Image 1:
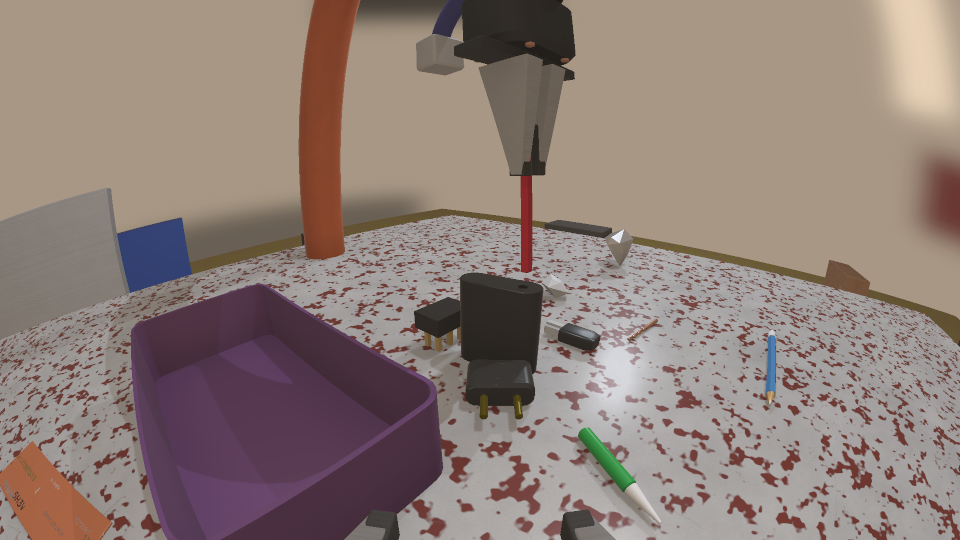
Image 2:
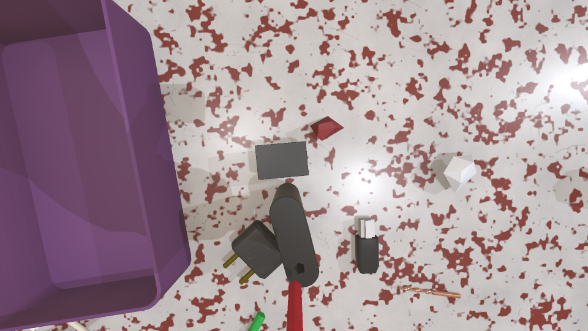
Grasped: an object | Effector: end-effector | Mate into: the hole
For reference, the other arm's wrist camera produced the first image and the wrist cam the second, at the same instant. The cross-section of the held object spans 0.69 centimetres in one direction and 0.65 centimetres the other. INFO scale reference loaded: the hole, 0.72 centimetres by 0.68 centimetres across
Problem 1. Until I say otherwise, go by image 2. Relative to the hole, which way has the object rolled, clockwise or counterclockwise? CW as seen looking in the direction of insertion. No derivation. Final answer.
clockwise
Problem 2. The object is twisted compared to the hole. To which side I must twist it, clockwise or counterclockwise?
Counterclockwise
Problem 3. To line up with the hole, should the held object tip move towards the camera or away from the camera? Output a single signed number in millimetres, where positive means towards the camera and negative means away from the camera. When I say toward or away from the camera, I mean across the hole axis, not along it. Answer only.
3.9
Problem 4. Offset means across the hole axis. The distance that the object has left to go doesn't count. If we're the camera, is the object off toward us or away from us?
away from us
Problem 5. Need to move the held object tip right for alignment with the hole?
yes
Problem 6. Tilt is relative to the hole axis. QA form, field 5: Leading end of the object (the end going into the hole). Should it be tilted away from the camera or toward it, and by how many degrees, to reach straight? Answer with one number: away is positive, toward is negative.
-2°
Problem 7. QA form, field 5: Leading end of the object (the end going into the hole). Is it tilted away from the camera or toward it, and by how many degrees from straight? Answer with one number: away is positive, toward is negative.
2°
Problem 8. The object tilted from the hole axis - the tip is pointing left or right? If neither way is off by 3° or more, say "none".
none
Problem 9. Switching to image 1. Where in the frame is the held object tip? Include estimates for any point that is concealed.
(526, 271)
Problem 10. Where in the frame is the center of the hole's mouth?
(523, 286)
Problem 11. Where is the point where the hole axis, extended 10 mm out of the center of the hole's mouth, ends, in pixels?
(523, 271)
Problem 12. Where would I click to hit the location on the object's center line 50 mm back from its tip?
(525, 187)
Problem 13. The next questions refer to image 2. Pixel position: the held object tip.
(295, 285)
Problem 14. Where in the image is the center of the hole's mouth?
(300, 268)
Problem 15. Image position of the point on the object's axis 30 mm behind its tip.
(294, 322)
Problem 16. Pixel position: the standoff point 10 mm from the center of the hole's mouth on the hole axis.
(300, 277)
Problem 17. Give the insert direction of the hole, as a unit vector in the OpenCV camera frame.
[-0.02, -0.06, 1.00]
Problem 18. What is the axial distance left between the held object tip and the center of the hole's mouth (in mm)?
11.8 mm
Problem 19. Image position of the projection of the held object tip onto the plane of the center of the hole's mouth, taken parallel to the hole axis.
(294, 274)
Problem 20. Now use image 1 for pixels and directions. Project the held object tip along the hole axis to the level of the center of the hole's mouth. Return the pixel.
(525, 289)
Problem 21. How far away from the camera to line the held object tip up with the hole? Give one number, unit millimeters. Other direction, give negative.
5.0
